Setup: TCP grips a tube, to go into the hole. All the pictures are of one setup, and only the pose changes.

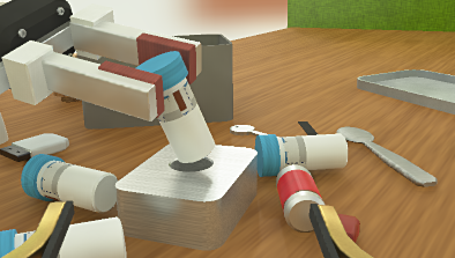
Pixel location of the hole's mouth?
x=191, y=163

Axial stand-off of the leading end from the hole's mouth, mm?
7.6 mm

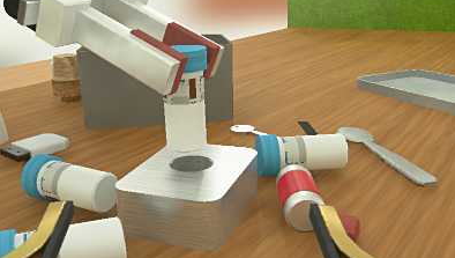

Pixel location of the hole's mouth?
x=191, y=163

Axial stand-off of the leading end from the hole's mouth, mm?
8.7 mm

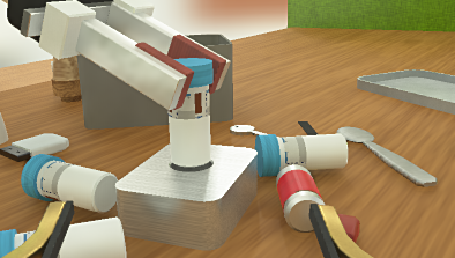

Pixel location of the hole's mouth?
x=191, y=163

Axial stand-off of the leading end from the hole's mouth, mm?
1.8 mm

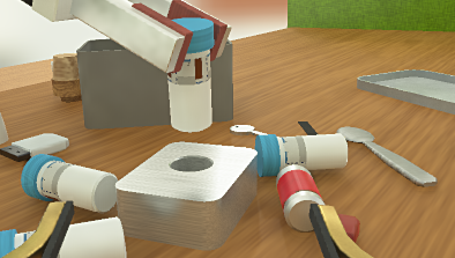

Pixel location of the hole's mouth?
x=191, y=163

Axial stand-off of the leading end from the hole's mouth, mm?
24.5 mm

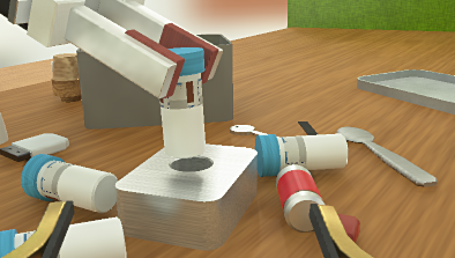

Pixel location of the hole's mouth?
x=191, y=163

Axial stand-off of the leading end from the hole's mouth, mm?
9.0 mm

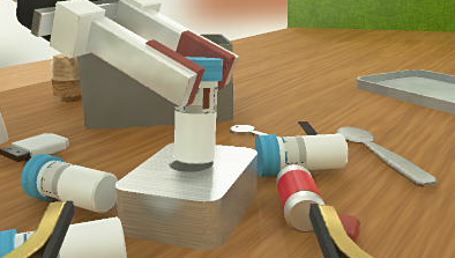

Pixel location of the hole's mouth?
x=191, y=163

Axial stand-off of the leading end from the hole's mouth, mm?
3.6 mm

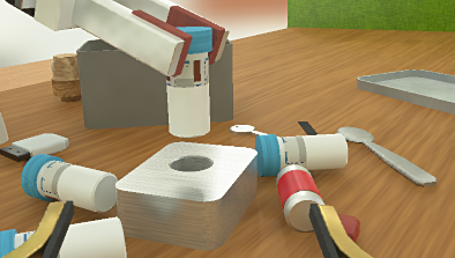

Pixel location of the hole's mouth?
x=191, y=163

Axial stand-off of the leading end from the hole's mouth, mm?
20.3 mm

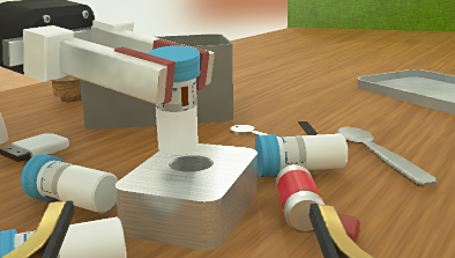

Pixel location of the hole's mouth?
x=191, y=163

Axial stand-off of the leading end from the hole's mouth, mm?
8.4 mm
